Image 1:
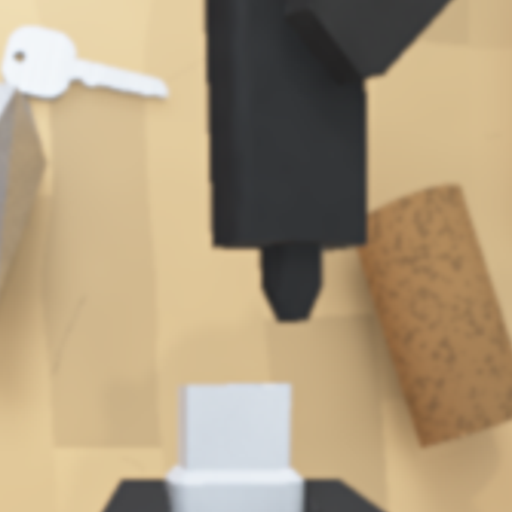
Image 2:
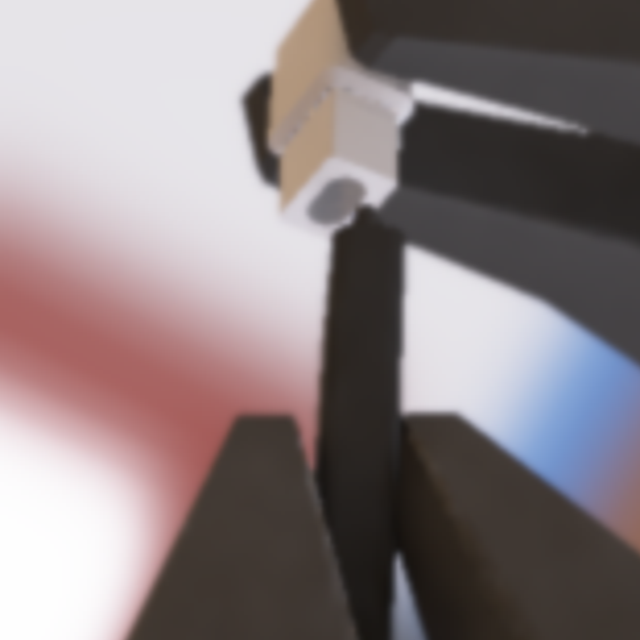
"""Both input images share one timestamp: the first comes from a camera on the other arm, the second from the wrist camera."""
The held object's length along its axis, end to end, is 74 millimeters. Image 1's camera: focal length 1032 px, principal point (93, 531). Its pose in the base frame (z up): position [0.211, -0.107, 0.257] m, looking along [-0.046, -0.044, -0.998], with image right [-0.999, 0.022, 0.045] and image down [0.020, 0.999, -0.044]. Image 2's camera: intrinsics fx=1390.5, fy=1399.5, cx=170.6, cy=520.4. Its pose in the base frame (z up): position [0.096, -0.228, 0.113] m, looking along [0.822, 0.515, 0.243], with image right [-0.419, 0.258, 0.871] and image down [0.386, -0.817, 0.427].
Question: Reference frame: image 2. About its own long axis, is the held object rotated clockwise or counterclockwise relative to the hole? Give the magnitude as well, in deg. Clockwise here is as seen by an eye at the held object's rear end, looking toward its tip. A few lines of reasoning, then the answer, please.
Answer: Across its tip, its midline runs from (354, 215) to (376, 216)
Matched to the hole, that would run from (356, 212) to (375, 220)
So it's rolled about 27° counterclockwise
Final answer: 27° counterclockwise
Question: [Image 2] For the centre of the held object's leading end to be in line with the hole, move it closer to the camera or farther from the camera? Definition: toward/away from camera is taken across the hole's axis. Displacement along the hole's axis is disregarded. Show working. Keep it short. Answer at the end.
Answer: Image 2: tip at (365, 216), hole at (336, 202)
Image 1: tip at (292, 322), hole at (233, 385)
Let g be the gap along the axis, d the offset away from image 2's camera, and s the offset to the right in image 2
s ≈ 2.9 mm
In image 2 it looks 1.2 mm out along the axis: 0.76 g + 0.65 d - 0.01 s = 1.2
In image 1 it looks 6.6 mm out along the axis: 1.0 g - 0.01 d - 0.01 s = 6.6
Solving: g = 6.6 mm, d = -5.8 mm
Final answer: farther
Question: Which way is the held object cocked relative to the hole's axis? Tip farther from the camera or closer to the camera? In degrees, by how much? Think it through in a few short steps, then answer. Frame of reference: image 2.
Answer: If it were straight, the held object would be seen about 50° from end-on
It's seen about 52° from end-on
Its rear end leans 52 - 50 = 2° farther from the camera, so its tip points closer to the camera
Final answer: 2° closer
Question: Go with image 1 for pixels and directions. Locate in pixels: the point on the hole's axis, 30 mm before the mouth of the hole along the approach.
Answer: (235, 92)
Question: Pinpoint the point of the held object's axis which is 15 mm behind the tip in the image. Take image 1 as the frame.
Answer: (289, 177)
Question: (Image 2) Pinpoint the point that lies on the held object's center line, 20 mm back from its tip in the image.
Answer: (356, 402)
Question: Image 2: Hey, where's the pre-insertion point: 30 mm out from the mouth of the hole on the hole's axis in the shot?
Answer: (325, 465)
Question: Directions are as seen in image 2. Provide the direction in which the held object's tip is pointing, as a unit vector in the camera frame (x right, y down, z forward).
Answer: [0.10, -0.90, 0.43]
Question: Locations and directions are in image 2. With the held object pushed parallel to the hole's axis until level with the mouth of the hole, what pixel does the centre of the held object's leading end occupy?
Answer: (367, 161)
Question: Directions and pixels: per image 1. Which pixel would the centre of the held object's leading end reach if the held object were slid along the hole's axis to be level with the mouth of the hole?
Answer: (291, 384)
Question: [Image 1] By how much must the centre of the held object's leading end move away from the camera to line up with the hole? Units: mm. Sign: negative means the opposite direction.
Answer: -1.7
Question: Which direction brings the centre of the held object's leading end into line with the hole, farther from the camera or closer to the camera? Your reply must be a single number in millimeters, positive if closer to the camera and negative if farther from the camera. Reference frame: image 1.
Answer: 1.7
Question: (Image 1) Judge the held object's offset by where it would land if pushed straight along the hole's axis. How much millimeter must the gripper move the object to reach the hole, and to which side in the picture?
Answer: 6.2 mm to the left
